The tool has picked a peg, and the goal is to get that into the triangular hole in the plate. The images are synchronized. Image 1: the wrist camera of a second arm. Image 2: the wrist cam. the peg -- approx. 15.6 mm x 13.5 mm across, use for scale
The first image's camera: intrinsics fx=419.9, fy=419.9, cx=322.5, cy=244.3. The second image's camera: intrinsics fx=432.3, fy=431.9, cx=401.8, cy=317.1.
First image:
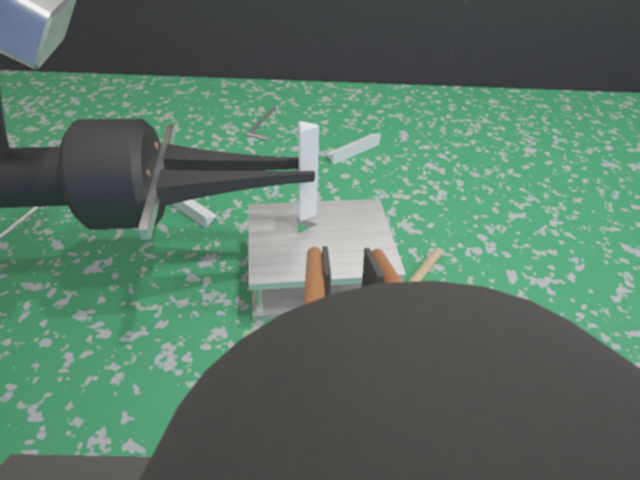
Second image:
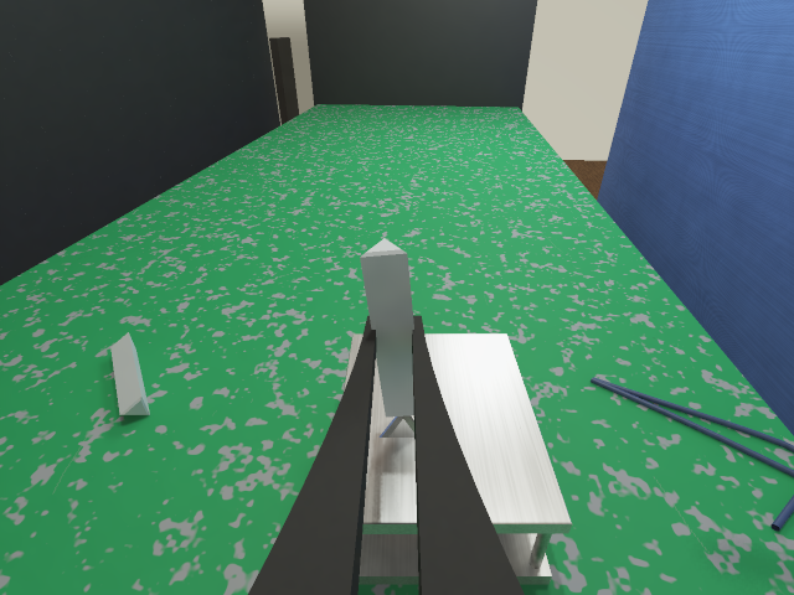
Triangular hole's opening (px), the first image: (304, 224)
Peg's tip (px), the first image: (305, 215)
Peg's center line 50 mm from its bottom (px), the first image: (305, 160)
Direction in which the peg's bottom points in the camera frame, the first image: [-0.03, 0.77, 0.64]
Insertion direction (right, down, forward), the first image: [-0.05, 0.71, 0.70]
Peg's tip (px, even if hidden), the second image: (404, 410)
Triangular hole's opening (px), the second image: (403, 426)
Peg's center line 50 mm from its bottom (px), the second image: (392, 314)
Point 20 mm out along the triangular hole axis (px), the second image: (403, 393)
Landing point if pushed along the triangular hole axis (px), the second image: (404, 425)
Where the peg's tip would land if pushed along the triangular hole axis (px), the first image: (305, 224)
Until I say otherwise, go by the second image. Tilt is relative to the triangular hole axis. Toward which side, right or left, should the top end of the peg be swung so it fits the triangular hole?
right
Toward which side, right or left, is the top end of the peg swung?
left
